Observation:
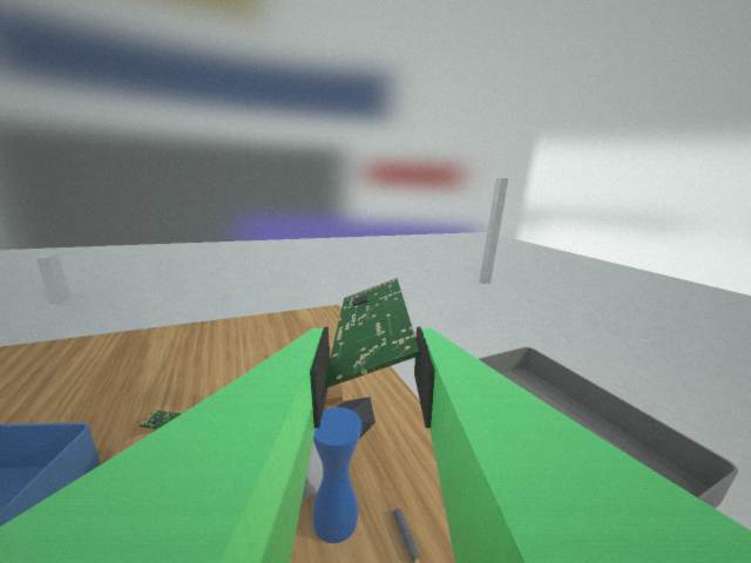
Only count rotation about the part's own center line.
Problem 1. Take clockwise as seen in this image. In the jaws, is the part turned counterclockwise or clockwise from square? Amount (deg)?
21.3° counterclockwise
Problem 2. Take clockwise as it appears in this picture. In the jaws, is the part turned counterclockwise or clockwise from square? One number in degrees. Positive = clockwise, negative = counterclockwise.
-21.3
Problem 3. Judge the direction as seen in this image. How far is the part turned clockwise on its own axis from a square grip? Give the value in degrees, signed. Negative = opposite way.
-21.3
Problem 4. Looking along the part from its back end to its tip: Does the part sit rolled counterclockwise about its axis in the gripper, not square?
yes
